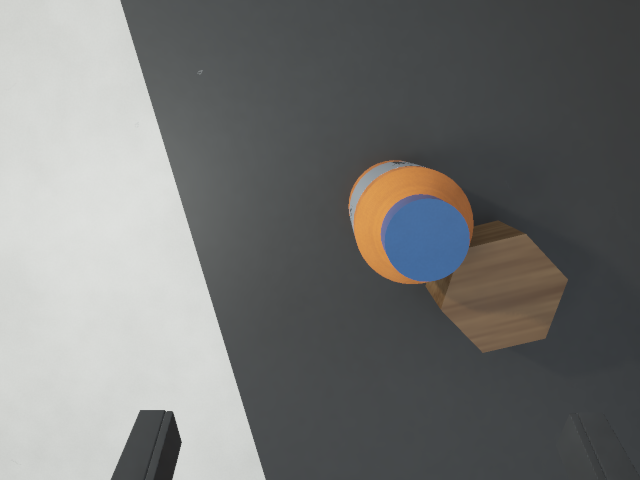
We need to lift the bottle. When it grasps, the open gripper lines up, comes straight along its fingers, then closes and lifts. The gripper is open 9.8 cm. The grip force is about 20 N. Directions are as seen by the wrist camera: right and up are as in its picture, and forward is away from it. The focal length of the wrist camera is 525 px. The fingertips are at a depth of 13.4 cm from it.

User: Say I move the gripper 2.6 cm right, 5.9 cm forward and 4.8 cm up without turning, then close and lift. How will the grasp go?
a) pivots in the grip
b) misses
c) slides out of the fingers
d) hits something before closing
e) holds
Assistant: e
